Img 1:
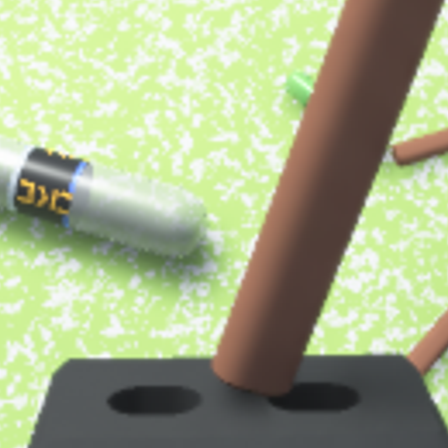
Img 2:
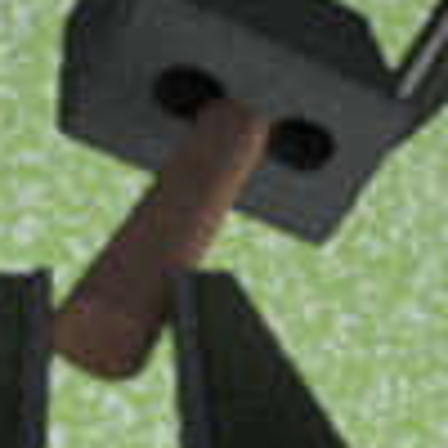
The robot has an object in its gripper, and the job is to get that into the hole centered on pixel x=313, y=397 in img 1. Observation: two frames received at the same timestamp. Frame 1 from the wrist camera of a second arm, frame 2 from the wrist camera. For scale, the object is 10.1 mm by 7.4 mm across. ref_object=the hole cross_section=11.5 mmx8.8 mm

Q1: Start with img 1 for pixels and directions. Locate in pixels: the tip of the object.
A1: (249, 380)
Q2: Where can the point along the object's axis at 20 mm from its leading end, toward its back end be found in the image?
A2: (306, 232)
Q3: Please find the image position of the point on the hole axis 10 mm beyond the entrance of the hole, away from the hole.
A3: (315, 319)
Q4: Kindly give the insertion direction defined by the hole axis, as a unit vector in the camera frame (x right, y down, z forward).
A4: [0.00, 0.95, 0.32]
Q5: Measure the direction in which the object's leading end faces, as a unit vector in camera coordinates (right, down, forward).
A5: [-0.32, 0.87, 0.38]
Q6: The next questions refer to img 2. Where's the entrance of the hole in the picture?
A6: (190, 94)
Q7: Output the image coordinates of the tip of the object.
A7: (234, 125)
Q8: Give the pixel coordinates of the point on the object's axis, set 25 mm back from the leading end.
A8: (205, 171)
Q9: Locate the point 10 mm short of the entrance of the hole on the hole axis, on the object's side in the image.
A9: (194, 126)
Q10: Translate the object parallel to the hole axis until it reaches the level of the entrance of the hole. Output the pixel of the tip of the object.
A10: (233, 119)
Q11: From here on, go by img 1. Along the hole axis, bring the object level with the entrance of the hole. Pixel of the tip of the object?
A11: (249, 396)
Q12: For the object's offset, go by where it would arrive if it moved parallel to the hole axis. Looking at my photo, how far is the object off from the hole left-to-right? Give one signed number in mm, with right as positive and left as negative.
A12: -8 mm
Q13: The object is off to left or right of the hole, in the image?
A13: Left
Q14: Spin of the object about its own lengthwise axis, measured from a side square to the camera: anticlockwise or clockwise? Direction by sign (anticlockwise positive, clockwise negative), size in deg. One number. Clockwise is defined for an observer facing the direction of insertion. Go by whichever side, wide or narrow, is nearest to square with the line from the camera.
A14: 18
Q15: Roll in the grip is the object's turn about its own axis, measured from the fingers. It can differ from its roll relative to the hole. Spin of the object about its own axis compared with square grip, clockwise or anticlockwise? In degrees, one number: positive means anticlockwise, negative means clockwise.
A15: -23
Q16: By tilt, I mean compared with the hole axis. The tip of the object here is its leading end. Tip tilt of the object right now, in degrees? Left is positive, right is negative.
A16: +19°
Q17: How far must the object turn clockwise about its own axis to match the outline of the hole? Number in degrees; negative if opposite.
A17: 6
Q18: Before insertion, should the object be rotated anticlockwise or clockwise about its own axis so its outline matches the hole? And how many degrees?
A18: 6° clockwise
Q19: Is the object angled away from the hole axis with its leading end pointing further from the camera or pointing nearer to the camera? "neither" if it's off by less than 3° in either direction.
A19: Further
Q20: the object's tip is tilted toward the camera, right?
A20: no
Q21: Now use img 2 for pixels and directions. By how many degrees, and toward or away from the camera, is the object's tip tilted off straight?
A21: 16 degrees, away from the camera.
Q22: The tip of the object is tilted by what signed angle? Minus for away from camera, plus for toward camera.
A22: -16°
